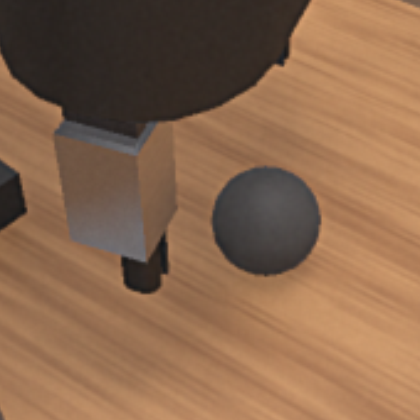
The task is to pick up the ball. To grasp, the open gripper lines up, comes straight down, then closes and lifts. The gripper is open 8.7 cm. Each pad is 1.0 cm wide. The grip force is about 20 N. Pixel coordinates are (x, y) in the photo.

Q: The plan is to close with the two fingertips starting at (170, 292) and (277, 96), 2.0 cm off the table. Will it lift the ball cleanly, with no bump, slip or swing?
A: No
